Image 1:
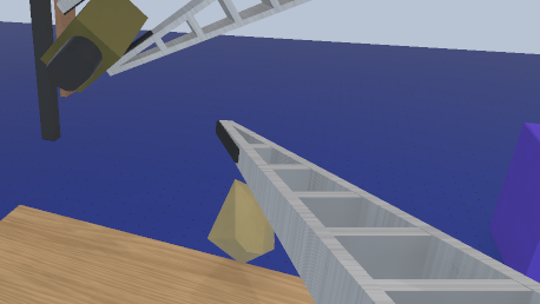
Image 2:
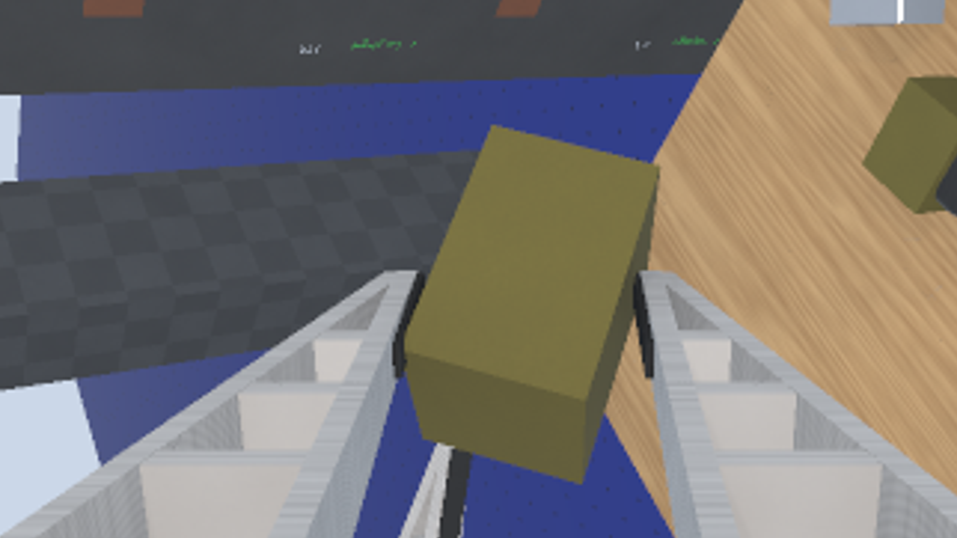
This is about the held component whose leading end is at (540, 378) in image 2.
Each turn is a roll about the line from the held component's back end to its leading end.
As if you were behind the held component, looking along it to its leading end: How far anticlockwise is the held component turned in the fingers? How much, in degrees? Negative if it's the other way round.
-17
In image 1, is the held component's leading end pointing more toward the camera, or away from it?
toward
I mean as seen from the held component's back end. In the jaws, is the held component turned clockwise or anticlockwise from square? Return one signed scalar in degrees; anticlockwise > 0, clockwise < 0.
-17
